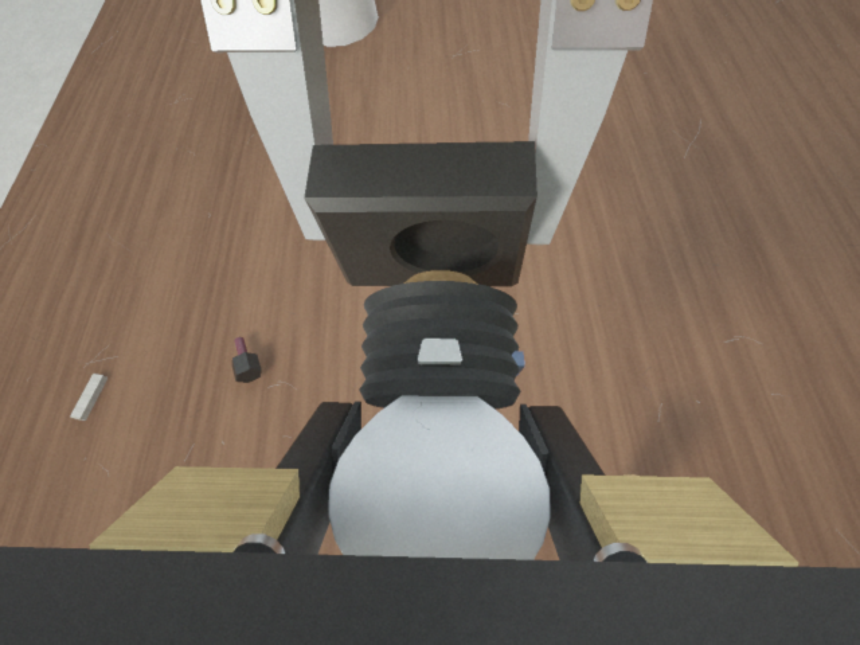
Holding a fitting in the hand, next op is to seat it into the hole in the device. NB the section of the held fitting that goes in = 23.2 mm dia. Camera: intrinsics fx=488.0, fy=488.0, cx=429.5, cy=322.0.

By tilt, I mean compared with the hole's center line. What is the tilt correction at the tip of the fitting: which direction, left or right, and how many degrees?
Right, 1.6°
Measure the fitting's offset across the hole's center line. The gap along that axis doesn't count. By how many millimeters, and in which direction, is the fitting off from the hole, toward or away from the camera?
3.9 mm away from the camera
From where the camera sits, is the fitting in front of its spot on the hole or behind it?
behind
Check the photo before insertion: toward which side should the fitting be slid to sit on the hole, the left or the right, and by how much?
The right, 1.1 mm
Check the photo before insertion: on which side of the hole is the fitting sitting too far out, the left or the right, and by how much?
The left, 1.1 mm
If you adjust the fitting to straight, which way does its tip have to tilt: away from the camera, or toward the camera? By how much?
Away from the camera, 4.9 degrees
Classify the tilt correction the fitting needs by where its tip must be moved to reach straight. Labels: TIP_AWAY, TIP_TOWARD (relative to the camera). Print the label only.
TIP_AWAY
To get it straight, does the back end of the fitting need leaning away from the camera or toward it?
Toward the camera
